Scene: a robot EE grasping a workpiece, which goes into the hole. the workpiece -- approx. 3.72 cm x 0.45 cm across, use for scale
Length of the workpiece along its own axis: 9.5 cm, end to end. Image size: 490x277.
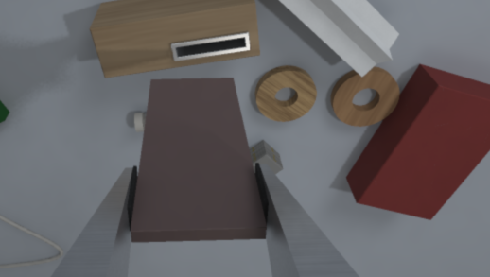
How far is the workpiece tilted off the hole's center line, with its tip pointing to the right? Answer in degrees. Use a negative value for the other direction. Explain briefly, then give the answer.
Tip at [192, 82]
50 mm back along its center line: [194, 144]
If it were straight, that would be at [192, 152]
The difference has a component of 2.9 px to the right
At about 2.77 px/mm, that's 2.9 / 2.77 = 1.0 mm
Its back end leans asin(1.0 / 50) = 1° that way, so its tip points to the left
Final answer: -1

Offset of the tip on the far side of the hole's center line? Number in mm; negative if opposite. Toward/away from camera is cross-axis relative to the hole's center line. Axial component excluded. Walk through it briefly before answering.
Tip at [192, 82], hole at [210, 47]
Gap along the axis ≈ 50.5 mm
Pushed straight in, it lands at [192, 36]
Its miss has a component of 12.3 px nearer to the camera
Scale that way ≈ 1.67 px/mm
Offset = 12.3 / 1.67 = 7.4 mm
Final answer: -7.4

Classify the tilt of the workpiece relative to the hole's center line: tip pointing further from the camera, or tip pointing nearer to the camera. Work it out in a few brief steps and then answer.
If it were straight, the workpiece would be seen about 30° from end-on
It's seen about 26° from end-on
Its back end leans 30 - 26 = 4° nearer to the camera, so its tip points further from the camera
Final answer: Further

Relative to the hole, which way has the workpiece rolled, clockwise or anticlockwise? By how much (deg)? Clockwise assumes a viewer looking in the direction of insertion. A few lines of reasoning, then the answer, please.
Across its tip, its midline runs from [151, 83] to [233, 81]
Matched to the hole, that would run from [152, 89] to [232, 76]
So it's rolled about 8° clockwise
Final answer: Clockwise, 8 degrees

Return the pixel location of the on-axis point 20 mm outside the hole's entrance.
[212, 64]

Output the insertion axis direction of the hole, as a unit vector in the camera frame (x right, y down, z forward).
[-0.01, -0.56, 0.83]

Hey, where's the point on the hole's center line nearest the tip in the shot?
[214, 95]
